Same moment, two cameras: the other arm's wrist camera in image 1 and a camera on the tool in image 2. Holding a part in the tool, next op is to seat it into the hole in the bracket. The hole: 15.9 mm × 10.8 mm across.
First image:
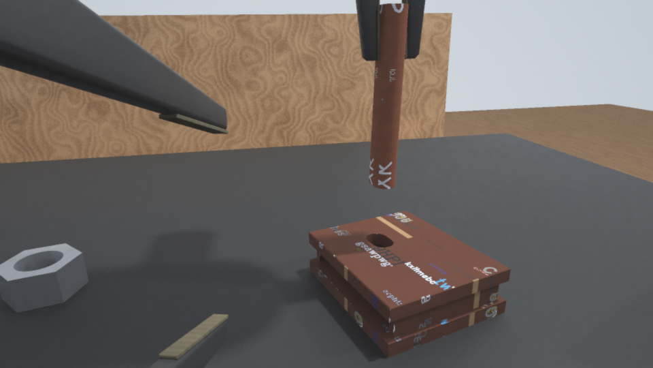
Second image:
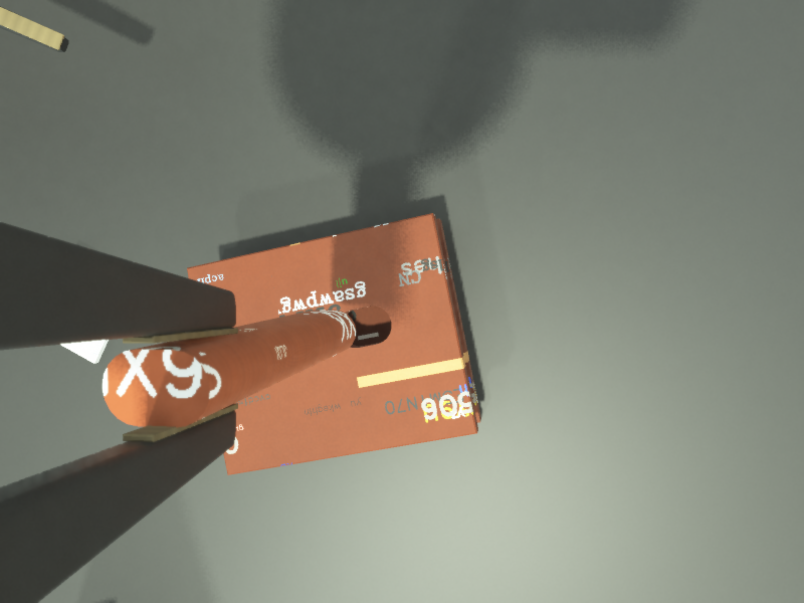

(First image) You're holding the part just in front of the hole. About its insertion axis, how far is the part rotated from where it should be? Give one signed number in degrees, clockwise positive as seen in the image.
+11°
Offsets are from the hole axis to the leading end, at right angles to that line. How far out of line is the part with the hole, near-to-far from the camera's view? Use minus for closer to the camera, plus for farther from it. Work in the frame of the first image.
-3 mm
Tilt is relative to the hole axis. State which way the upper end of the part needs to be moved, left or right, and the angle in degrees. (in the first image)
Left, 2 degrees
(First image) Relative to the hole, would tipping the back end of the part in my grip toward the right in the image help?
No
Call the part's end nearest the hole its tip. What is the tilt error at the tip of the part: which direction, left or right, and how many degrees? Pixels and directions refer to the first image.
Left, 2°
